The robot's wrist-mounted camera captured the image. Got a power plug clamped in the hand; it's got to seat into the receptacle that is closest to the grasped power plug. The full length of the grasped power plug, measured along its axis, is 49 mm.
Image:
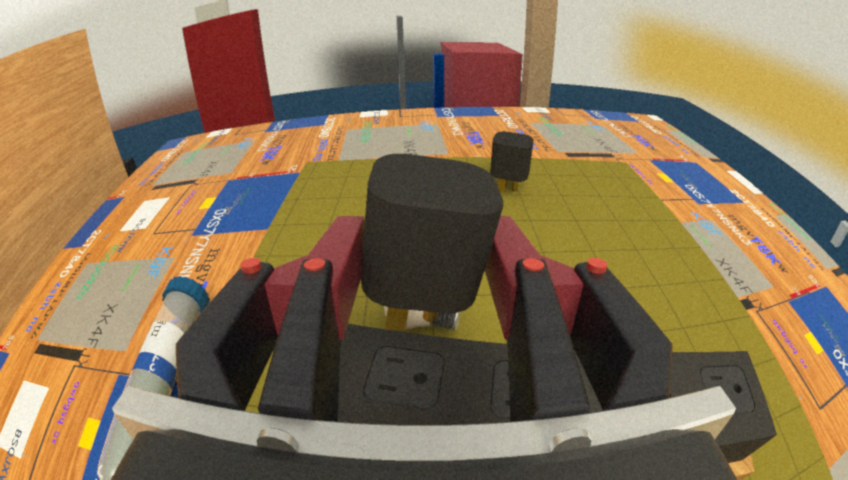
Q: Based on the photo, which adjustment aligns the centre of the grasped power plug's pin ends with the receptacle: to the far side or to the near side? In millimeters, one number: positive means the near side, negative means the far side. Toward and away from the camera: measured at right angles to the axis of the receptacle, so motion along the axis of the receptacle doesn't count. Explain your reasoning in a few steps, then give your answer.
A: Tip at [411, 316], receptacle at [404, 375]
Gap along the axis ≈ 28.4 mm
Pushed straight in, it lands at [414, 363]
Its miss has a component of 11.4 px to the far side
Scale that way ≈ 2.17 px/mm
Offset = 11.4 / 2.17 = 5.3 mm
Answer: 5.3

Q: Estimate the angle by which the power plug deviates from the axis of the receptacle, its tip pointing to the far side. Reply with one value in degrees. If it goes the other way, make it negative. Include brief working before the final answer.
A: Tip at [411, 316]
30 mm back along its center line: [425, 241]
If it were straight, that would be at [407, 244]
The difference has a component of 3.8 px to the far side
At about 2.22 px/mm, that's 3.8 / 2.22 = 1.7 mm
Its upper end leans asin(1.7 / 30) = 3° that way, so its tip points to the near side
Answer: -3

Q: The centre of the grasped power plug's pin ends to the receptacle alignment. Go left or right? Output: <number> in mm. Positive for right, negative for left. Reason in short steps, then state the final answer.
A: Tip at [411, 316], receptacle at [404, 375]
Gap along the axis ≈ 28.4 mm
Pushed straight in, it lands at [414, 363]
Its miss has a component of 11.1 px right
Scale that way ≈ 2.62 px/mm
Offset = 11.1 / 2.62 = 4.2 mm
Answer: -4.2

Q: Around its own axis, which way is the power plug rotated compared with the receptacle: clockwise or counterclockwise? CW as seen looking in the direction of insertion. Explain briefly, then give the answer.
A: Across its tip, its midline runs from [387, 313] to [436, 318]
Matched to the receptacle, that would run from [387, 310] to [436, 321]
So it's rolled about 10° counterclockwise
Answer: counterclockwise
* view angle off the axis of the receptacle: 32 deg
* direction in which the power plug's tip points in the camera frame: [-0.14, 0.83, 0.54]
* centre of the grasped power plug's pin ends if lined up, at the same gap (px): [399, 329]
